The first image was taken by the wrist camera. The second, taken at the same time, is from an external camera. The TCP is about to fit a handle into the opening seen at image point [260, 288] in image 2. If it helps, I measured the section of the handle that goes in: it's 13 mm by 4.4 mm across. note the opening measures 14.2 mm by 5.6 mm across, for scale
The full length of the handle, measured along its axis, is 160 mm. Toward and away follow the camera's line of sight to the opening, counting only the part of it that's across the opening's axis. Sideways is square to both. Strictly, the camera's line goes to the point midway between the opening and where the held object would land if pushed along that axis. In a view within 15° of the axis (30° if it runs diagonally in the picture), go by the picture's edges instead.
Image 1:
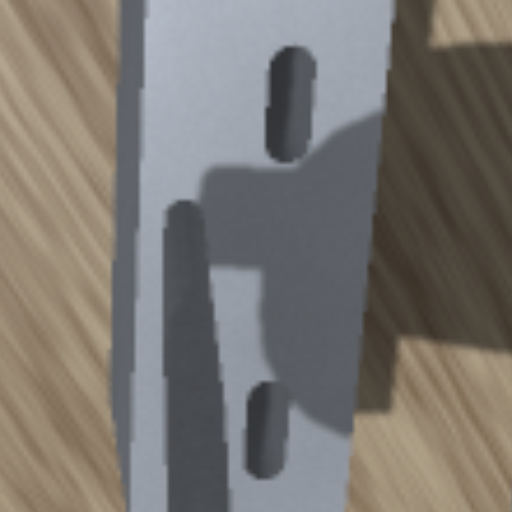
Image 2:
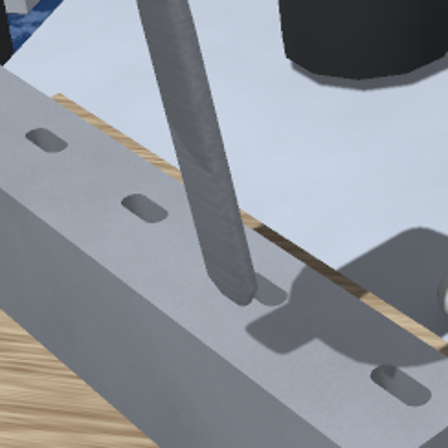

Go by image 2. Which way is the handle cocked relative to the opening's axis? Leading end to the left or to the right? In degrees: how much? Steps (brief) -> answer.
Leading end at (236, 296)
50 mm back along its center line: (179, 68)
If it were straight, that would be at (205, 62)
The difference has a component of 27.3 px to the left
At about 6.04 px/mm, that's 27.3 / 6.04 = 4.5 mm
Its rear end leans asin(4.5 / 50) = 5° that way, so its leading end points to the right
=> right, 5°
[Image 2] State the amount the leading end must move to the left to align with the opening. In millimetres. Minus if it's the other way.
-4.7
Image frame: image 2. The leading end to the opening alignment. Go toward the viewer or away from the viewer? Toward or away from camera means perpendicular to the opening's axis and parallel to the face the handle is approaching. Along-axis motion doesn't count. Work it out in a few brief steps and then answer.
Image 2: leading end at (236, 296), opening at (260, 288)
Image 1: leading end at (181, 245), opening at (289, 105)
Let g be the gap along the axis, d the offset away from image 2's camera, and s the offset to the right in image 2
s ≈ -4.7 mm
In image 2 it looks -0.7 mm out along the axis: 0.8 g + 0.6 d + 0.01 s = -0.7
In image 1 it looks -18.6 mm across the axis (right is positive): 0.92 d + 0.4 s = -18.6
Solving: g = 12.8 mm, d = -18.2 mm
=> away
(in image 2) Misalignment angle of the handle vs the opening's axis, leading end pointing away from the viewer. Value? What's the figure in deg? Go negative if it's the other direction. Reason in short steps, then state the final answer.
Leading end at (236, 296)
50 mm back along its center line: (179, 68)
If it were straight, that would be at (205, 62)
The difference has a component of 1.2 px toward the viewer
At about 2.68 px/mm, that's 1.2 / 2.68 = 0.4 mm
Its rear end leans asin(0.4 / 50) = 0° that way
=> 0
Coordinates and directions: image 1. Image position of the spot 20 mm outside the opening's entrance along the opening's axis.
(319, 151)
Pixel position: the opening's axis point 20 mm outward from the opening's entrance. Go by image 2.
(250, 206)
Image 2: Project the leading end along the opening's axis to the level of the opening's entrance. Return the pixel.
(243, 349)
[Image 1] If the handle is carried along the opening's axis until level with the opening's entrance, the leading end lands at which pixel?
(171, 211)
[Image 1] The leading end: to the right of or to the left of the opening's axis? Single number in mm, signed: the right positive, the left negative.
-18.0
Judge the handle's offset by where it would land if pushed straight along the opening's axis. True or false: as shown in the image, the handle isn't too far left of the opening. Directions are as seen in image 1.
False
